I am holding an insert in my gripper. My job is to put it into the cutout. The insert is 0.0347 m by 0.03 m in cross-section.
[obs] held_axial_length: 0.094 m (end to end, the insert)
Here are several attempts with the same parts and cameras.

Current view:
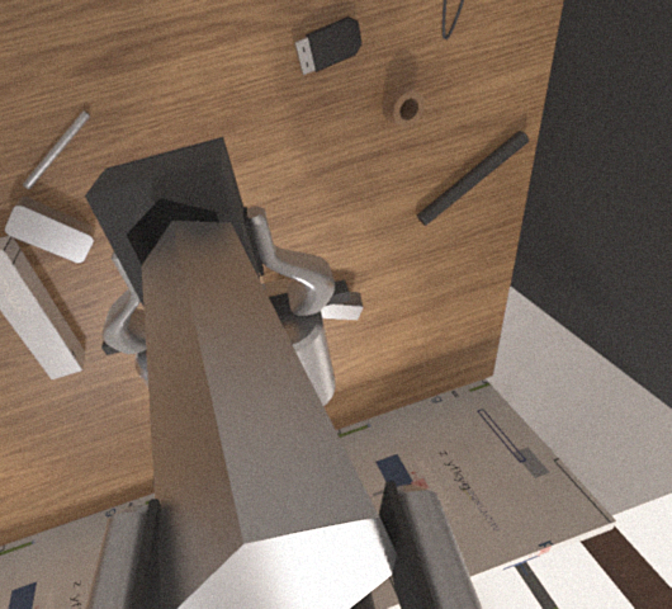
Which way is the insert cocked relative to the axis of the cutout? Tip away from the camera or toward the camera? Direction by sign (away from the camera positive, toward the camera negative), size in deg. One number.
5.6
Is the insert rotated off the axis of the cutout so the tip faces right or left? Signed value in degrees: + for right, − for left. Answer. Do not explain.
-11.1
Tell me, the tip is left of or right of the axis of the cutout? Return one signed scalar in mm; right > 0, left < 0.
7.0
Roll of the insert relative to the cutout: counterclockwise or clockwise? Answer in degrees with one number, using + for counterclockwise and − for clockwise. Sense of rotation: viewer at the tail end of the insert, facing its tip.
7.4
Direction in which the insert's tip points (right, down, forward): [-0.26, -0.54, 0.80]
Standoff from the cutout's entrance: 10.9 mm

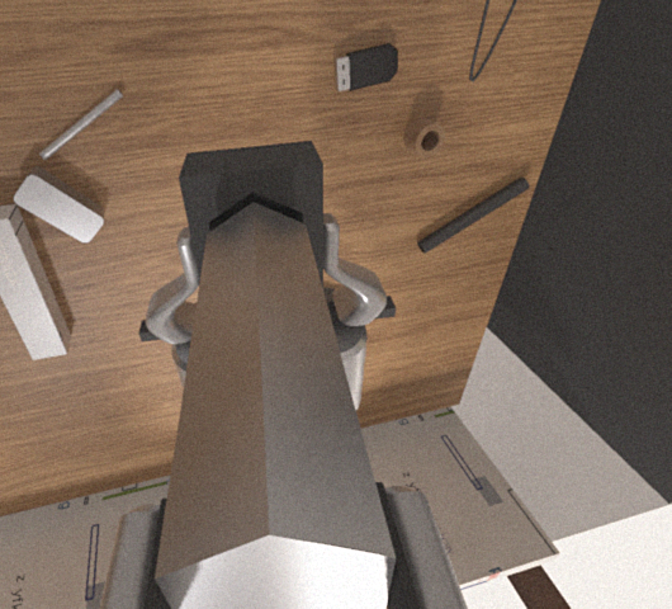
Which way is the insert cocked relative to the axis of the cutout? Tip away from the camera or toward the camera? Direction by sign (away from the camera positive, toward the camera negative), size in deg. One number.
0.0
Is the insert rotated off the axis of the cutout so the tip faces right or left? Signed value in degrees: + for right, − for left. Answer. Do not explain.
0.5
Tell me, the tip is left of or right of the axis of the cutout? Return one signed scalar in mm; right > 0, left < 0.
-0.1
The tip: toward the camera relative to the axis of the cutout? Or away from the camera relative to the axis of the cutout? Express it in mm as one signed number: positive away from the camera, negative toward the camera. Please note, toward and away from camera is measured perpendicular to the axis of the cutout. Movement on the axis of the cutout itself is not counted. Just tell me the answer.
0.0
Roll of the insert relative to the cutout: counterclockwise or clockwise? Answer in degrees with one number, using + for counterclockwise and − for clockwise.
0.0
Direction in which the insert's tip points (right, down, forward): [-0.04, -0.59, 0.81]
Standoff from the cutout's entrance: 7.9 mm

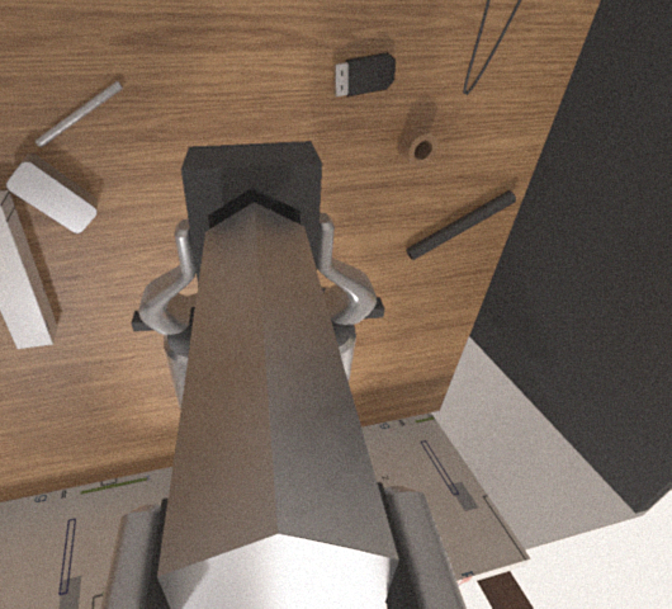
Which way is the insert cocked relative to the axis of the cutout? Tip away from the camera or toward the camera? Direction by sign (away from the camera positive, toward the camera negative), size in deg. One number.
-0.1
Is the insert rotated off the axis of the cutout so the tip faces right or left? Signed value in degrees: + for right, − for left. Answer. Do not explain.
0.0
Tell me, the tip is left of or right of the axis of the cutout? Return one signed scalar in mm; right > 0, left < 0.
0.0
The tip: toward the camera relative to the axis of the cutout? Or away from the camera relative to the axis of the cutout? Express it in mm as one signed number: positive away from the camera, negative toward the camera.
0.0
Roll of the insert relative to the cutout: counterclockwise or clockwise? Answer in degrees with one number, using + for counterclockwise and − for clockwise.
0.0
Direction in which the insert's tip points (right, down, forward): [-0.05, -0.59, 0.81]
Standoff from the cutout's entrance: 11.7 mm

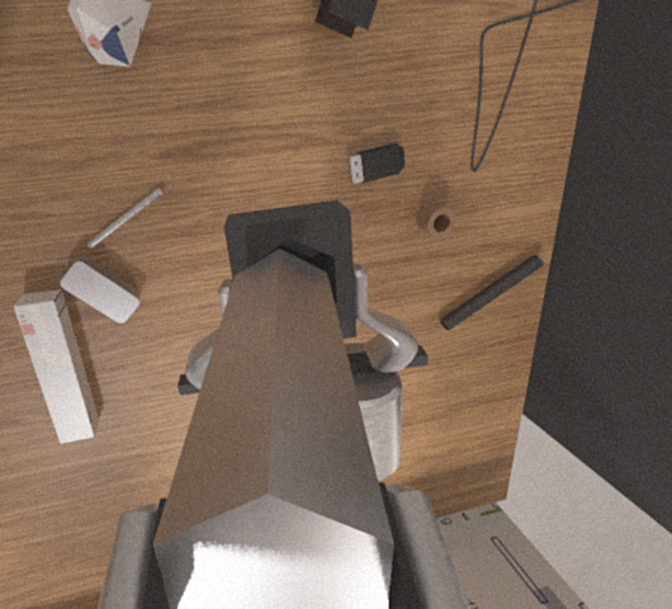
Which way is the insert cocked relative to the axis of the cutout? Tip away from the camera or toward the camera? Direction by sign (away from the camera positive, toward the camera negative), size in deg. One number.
-1.7
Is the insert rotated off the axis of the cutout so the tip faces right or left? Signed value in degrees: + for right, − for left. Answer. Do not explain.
4.2
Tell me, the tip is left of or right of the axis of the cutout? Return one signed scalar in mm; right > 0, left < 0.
-5.1
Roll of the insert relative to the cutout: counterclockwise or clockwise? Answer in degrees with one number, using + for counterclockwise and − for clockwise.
-4.1
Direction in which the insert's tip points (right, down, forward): [0.04, -0.42, 0.91]
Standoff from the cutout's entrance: 11.5 mm

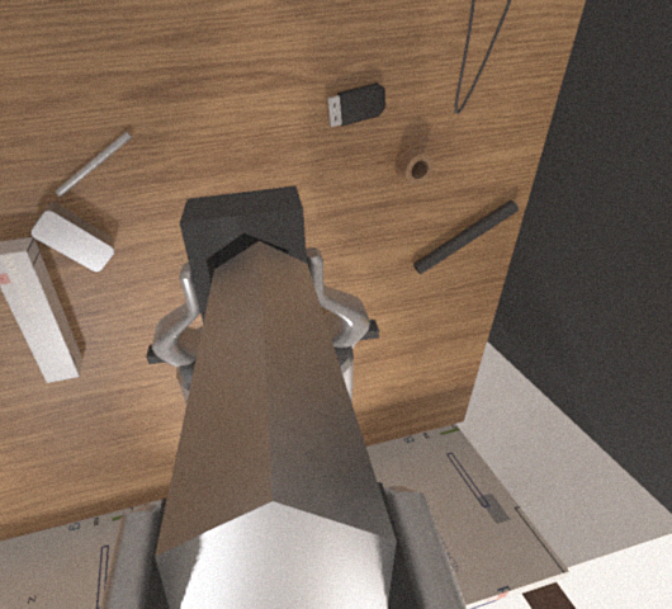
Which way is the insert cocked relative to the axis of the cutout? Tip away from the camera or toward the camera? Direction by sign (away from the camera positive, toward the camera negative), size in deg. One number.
6.6
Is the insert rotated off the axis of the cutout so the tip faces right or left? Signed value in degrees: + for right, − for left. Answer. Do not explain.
0.7
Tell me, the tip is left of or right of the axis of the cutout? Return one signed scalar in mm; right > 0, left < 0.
4.1
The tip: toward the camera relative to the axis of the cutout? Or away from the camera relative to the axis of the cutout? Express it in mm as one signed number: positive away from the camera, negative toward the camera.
-4.9
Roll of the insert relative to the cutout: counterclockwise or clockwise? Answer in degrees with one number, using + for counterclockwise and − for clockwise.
-3.4
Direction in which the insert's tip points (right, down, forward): [-0.03, -0.45, 0.89]
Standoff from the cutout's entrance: 19.4 mm

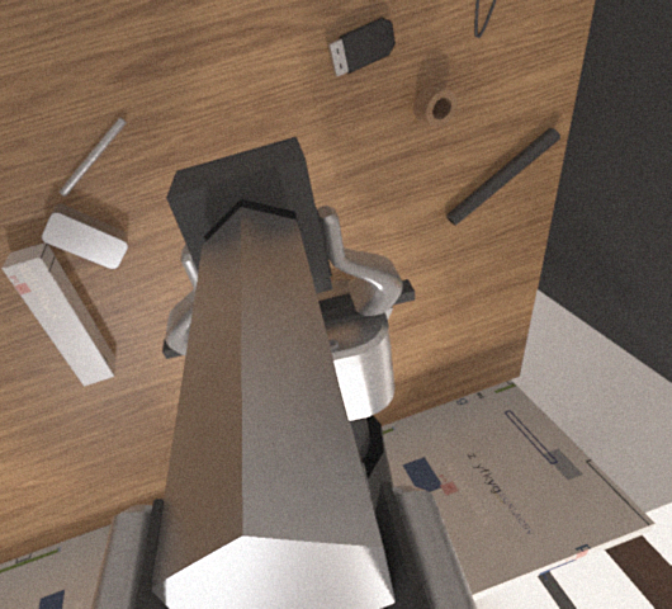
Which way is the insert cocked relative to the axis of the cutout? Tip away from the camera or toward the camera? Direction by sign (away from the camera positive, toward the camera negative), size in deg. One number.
0.4
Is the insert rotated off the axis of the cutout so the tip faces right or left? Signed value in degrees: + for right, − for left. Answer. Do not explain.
0.0
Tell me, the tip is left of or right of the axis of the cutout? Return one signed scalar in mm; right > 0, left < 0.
-0.1
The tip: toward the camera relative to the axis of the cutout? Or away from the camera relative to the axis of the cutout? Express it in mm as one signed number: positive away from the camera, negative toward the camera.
0.0
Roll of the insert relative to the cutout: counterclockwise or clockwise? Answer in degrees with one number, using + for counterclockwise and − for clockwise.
0.0
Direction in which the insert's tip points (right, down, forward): [-0.05, -0.58, 0.81]
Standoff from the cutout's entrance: 6.3 mm

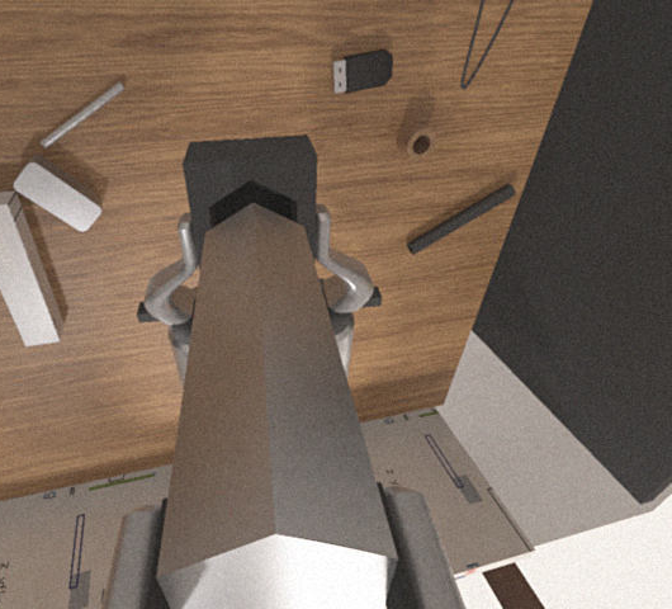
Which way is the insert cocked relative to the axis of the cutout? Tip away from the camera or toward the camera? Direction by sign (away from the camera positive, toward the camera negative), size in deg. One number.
0.0
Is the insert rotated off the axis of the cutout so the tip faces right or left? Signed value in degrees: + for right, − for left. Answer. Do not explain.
0.0
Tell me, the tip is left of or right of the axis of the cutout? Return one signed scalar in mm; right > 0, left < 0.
0.0
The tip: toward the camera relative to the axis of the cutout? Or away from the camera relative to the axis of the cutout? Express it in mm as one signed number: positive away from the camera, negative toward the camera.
0.0
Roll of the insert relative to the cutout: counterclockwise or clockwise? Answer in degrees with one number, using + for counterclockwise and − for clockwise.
0.0
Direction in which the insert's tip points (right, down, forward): [-0.05, -0.59, 0.81]
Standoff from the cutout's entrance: 19.1 mm

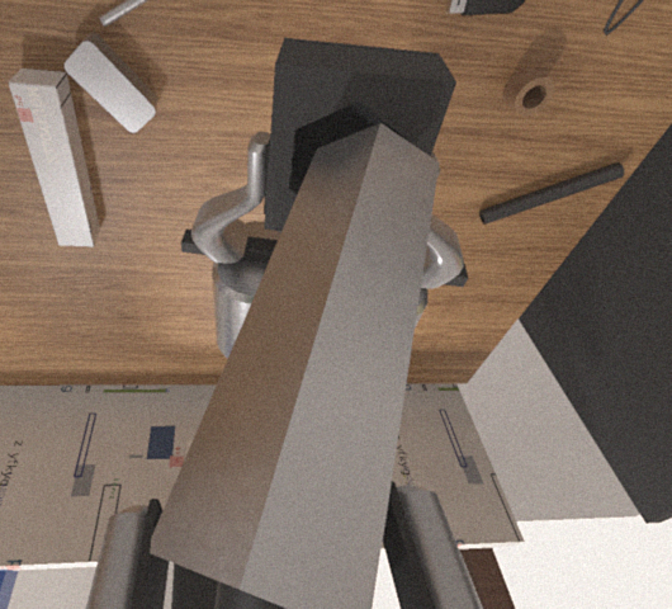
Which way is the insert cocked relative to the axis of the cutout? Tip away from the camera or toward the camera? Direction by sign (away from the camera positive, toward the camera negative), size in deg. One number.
-7.5
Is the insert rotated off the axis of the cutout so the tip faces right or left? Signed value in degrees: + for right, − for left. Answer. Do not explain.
13.2
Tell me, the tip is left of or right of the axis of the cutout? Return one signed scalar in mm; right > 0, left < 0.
6.6
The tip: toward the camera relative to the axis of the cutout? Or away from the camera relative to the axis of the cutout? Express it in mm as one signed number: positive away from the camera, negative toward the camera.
1.9
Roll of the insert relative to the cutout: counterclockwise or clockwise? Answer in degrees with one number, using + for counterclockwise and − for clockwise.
6.4
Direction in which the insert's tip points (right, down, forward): [0.31, -0.78, 0.54]
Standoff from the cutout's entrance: 8.0 mm
